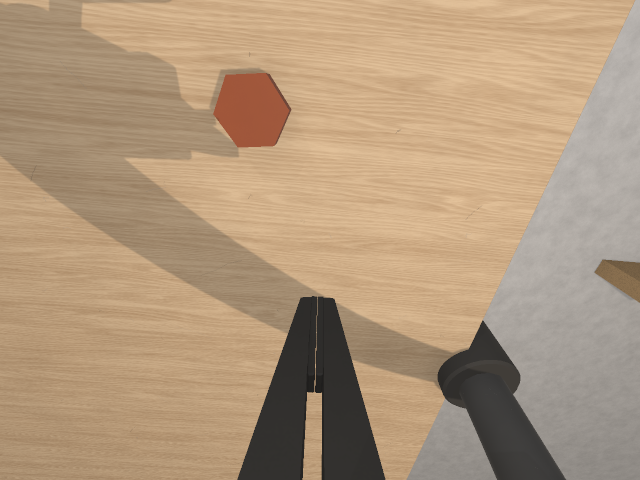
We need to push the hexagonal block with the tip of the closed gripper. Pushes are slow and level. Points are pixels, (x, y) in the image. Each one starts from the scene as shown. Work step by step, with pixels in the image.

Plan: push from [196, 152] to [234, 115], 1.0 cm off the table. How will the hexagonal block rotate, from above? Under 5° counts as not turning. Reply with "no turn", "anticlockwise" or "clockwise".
Center of mass: [253, 111]
Looking along the push, its line passes 0.7 cm left of the center of mass.
Pushing on the left turns it clockwise.
Answer: clockwise

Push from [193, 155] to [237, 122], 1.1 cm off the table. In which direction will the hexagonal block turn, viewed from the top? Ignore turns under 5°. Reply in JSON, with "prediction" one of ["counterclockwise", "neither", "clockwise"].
Center of mass: [253, 111]
The line of the push goes through the center of mass.
That leaves almost no lever to turn it.
Answer: {"prediction": "neither"}

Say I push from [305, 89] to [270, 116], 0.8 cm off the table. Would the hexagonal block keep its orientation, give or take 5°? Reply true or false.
Center of mass: [253, 111]
Looking along the push, its line passes 1.0 cm left of the center of mass.
Pushing on the left turns it clockwise.
Answer: false

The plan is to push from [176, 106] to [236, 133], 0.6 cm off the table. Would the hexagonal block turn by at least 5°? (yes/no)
Center of mass: [253, 111]
Looking along the push, its line passes 2.0 cm right of the center of mass.
Pushing on the right turns it counterclockwise.
Answer: yes

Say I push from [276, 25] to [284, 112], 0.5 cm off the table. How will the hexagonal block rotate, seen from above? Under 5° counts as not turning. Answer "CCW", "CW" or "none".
Center of mass: [253, 111]
Looking along the push, its line passes 2.2 cm left of the center of mass.
Pushing on the left turns it clockwise.
Answer: CW

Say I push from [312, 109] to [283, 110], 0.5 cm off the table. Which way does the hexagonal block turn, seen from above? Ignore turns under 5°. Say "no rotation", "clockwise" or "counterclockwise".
Center of mass: [253, 111]
Looking along the push, its line passes 0.1 cm right of the center of mass.
That leaves almost no lever to turn it.
Answer: no rotation

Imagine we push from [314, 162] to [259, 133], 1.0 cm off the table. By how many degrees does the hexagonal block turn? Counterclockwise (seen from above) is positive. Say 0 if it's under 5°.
Center of mass: [253, 111]
Looking along the push, its line passes 1.2 cm left of the center of mass.
Pushing on the left turns it clockwise.
Answer: -21

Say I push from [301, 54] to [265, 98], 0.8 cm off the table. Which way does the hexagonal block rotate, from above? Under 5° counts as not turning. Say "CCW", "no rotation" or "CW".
Center of mass: [253, 111]
Looking along the push, its line passes 0.1 cm left of the center of mass.
That leaves almost no lever to turn it.
Answer: no rotation
